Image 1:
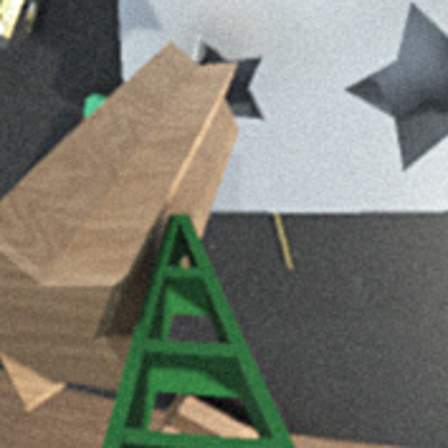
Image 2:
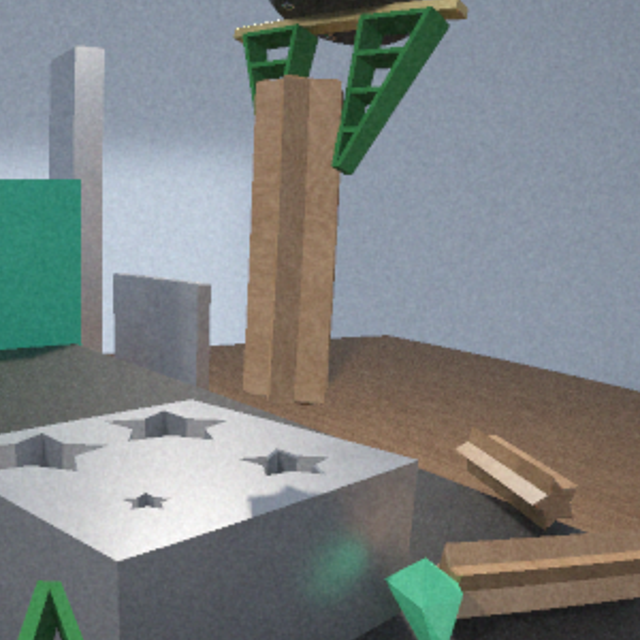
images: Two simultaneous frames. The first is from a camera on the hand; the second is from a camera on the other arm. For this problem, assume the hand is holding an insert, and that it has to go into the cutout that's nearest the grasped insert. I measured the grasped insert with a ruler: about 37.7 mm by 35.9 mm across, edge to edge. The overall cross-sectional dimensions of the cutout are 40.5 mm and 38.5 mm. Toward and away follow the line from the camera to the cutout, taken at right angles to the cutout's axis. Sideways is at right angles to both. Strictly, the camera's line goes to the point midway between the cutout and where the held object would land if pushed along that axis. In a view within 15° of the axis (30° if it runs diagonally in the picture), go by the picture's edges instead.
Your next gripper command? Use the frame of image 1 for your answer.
Shift the insert 7.6 mm right and 4.1 mm farther from the camera. Then slide it straight in.
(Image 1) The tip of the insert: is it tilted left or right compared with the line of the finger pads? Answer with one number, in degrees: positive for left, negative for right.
0
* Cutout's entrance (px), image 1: x=218, y=89
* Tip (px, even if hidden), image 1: x=191, y=94
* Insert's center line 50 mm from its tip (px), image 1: x=157, y=146
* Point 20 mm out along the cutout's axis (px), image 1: x=211, y=104
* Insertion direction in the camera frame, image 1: [0.03, -0.28, 0.96]
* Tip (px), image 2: x=288, y=396
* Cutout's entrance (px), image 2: x=287, y=462
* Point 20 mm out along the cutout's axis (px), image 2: x=289, y=419
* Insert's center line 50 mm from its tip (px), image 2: x=295, y=280
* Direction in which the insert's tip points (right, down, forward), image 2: [-0.03, 0.95, 0.30]
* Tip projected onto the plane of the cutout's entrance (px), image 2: x=284, y=468
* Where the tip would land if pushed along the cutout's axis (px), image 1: x=205, y=71
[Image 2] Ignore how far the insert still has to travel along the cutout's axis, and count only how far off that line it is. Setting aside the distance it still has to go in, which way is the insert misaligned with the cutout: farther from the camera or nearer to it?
Nearer
